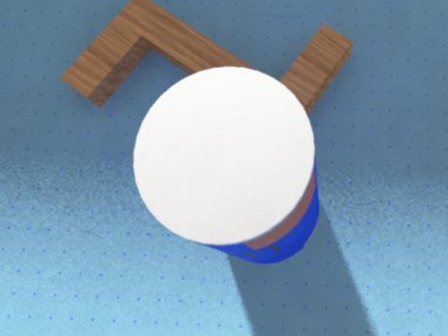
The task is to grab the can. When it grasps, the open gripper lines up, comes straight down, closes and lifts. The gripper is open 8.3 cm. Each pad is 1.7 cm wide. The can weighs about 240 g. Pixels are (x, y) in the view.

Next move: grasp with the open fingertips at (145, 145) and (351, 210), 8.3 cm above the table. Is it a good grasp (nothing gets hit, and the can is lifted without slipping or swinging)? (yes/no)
yes
